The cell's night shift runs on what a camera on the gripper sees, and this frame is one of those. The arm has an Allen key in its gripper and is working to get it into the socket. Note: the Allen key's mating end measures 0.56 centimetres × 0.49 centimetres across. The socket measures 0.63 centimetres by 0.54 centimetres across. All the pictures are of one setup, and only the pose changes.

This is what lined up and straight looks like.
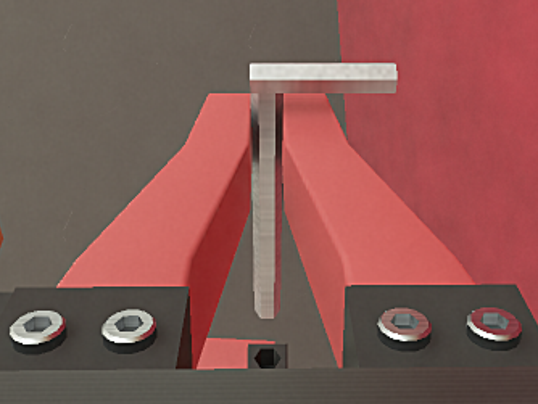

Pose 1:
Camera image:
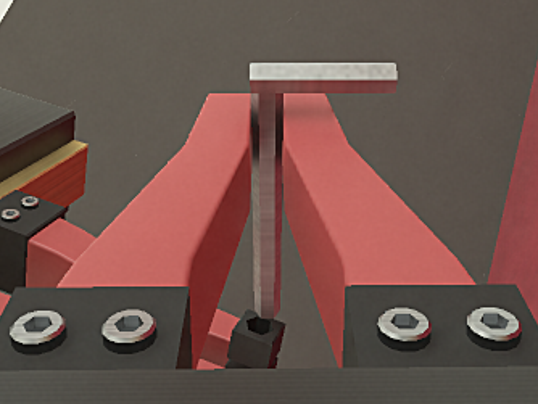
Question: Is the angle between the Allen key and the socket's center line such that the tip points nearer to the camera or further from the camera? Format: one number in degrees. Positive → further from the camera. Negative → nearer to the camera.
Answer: 16
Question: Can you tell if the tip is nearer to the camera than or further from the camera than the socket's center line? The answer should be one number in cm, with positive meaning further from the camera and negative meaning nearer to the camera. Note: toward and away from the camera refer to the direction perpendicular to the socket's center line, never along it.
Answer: 0.29
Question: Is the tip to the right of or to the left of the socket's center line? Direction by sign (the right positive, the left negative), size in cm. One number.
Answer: 0.09
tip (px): x=267, y=310
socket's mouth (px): x=259, y=325

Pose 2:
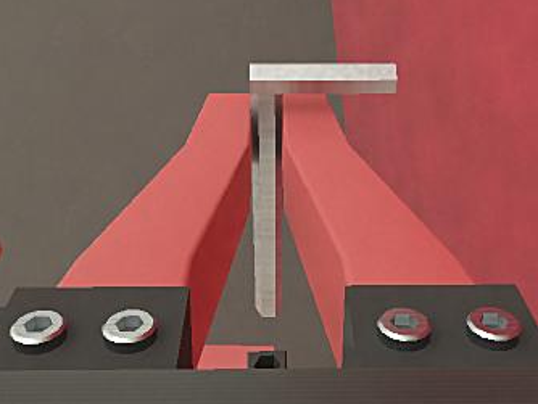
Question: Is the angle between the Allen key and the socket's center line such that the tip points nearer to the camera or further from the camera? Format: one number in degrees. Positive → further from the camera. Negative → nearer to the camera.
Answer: -1
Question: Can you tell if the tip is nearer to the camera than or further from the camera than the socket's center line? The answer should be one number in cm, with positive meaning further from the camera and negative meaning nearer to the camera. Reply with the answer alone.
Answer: 0.09
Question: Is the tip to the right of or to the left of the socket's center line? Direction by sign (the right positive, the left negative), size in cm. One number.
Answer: 0.10
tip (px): x=268, y=308
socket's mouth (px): x=267, y=365

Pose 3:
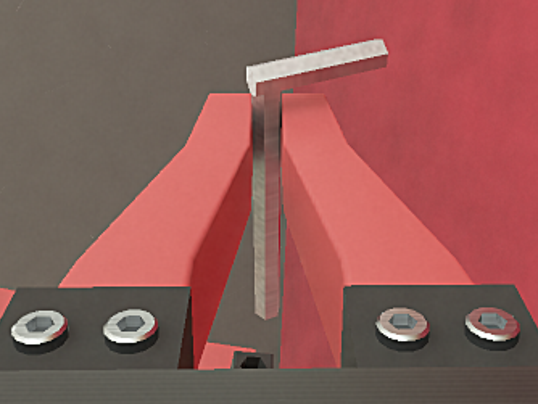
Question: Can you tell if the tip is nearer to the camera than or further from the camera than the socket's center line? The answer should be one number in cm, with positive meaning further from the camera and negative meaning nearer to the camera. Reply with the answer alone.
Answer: 0.00
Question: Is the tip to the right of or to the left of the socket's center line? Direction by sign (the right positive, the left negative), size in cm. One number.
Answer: -0.01
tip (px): x=267, y=310
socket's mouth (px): x=253, y=366

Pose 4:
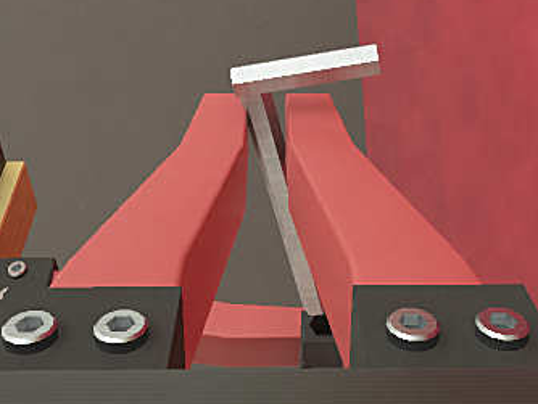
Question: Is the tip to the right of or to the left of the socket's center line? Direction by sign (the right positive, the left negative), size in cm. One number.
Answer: -0.17
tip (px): x=316, y=306
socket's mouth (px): x=323, y=324

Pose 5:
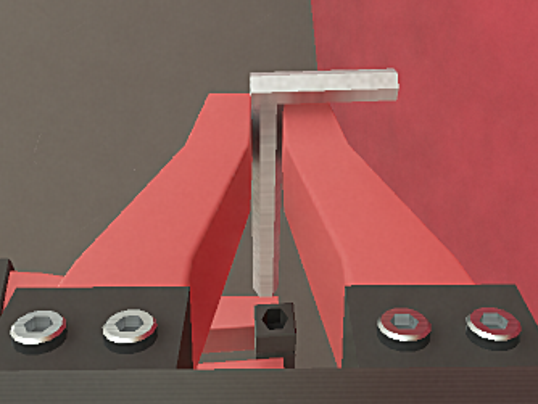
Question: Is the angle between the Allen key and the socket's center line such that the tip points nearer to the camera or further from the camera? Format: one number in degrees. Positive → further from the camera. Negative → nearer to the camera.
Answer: 0
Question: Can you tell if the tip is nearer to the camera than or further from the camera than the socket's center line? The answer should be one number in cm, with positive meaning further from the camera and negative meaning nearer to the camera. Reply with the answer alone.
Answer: 0.18
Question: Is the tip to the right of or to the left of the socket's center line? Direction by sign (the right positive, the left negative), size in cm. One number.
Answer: -0.23
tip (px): x=265, y=288
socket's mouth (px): x=275, y=318

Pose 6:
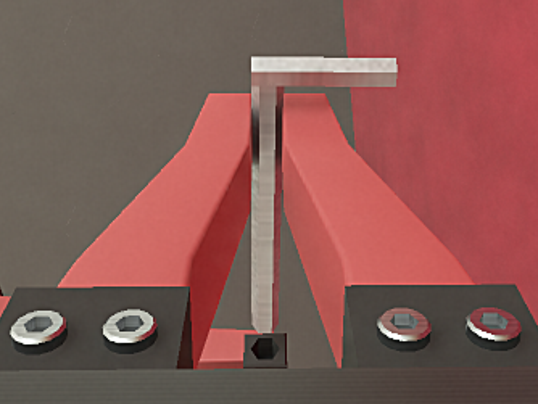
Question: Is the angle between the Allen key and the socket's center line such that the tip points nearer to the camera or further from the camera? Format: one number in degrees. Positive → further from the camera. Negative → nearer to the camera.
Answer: -6
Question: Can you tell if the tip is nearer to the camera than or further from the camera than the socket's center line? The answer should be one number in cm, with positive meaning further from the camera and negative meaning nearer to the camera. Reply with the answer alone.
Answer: 0.17
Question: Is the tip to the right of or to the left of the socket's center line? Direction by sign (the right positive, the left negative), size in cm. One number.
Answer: 0.01
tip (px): x=264, y=325
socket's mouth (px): x=265, y=348

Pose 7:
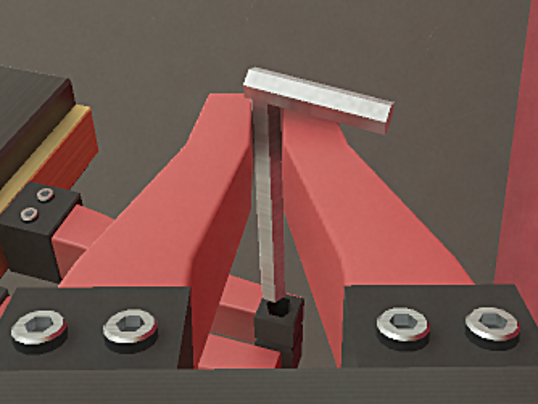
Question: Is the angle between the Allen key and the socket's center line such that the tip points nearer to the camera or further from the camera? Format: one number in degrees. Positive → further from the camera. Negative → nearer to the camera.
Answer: 6
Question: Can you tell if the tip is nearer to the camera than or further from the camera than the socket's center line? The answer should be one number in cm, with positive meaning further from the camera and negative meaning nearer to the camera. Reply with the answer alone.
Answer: 0.01
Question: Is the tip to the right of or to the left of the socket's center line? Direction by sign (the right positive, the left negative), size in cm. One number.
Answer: -0.14
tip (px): x=273, y=292
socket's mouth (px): x=279, y=306
